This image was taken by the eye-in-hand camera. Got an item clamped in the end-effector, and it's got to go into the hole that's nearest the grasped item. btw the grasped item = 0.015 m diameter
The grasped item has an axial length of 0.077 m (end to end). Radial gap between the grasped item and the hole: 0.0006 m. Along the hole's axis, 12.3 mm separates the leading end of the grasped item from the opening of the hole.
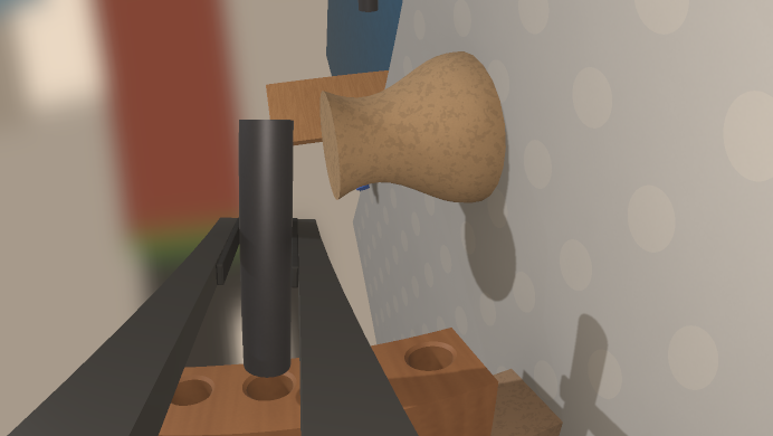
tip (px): [267, 364]
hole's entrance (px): [269, 384]
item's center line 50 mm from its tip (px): [265, 215]
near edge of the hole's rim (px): [272, 397]
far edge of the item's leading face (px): [264, 352]
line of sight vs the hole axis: 54°
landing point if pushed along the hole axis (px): [272, 393]

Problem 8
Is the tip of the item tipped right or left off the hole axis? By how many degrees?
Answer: left, 8°

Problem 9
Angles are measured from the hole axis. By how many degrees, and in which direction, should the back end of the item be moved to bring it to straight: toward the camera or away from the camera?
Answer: 2°, away from the camera

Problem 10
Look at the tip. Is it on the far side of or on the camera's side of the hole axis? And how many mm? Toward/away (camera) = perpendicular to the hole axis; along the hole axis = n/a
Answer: camera's side, 5 mm

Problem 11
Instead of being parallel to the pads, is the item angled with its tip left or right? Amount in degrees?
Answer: 0°
